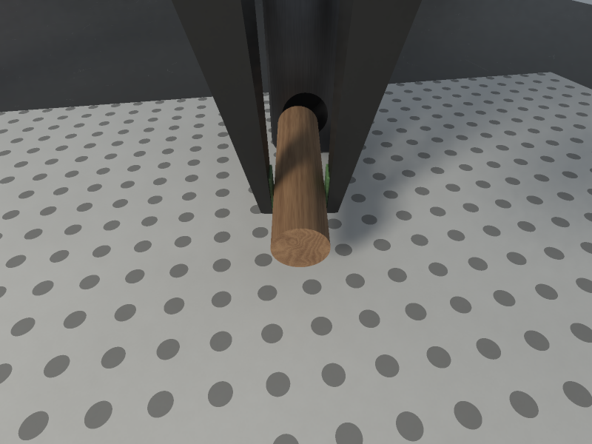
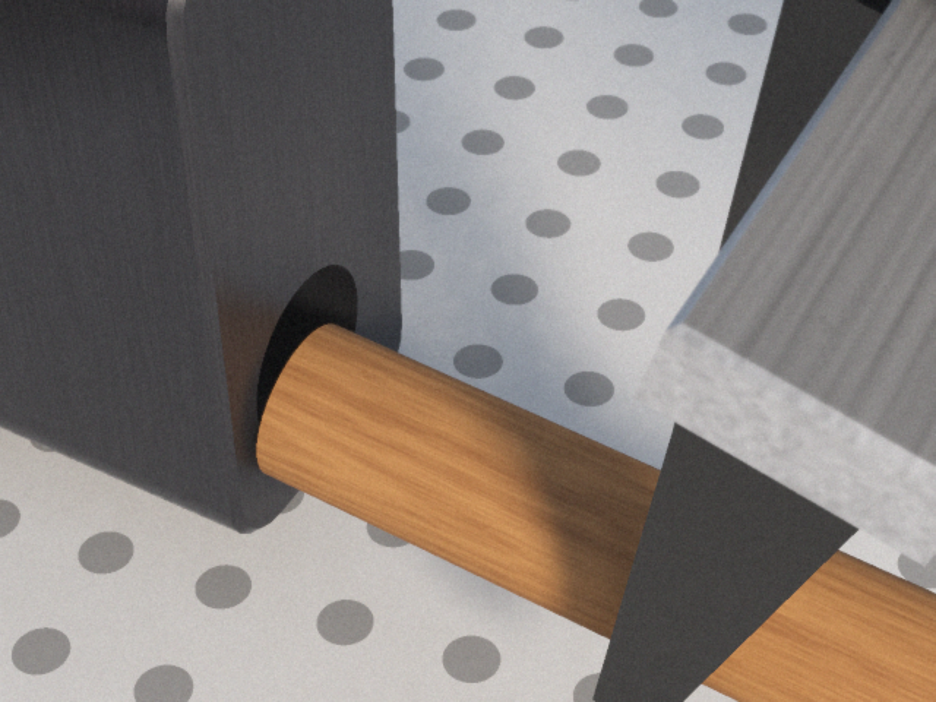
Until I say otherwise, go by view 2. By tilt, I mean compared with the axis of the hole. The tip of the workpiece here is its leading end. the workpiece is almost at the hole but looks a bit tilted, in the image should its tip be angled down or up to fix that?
its tip should be angled down.

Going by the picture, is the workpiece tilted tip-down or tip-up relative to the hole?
tip-up

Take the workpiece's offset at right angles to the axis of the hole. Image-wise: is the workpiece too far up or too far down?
Too far down

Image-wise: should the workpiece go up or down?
Up

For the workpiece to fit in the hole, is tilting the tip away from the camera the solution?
Yes

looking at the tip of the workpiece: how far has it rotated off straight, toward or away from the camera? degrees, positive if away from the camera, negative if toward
-3.8°
